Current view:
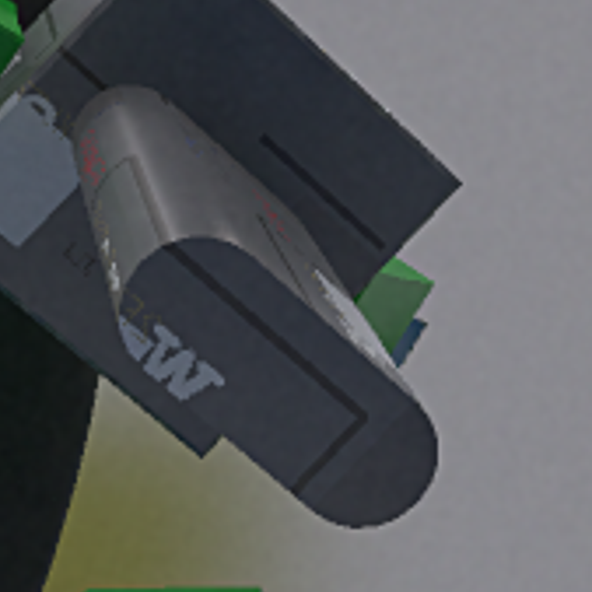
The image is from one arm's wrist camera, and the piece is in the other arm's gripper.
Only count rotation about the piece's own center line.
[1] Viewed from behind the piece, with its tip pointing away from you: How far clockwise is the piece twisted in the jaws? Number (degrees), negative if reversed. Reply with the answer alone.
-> -9

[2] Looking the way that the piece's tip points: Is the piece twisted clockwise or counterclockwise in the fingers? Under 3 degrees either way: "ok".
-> counterclockwise

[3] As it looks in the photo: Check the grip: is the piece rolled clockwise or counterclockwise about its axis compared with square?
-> clockwise

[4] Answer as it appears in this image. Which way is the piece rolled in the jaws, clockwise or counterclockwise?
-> clockwise

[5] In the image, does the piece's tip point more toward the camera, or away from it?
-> toward
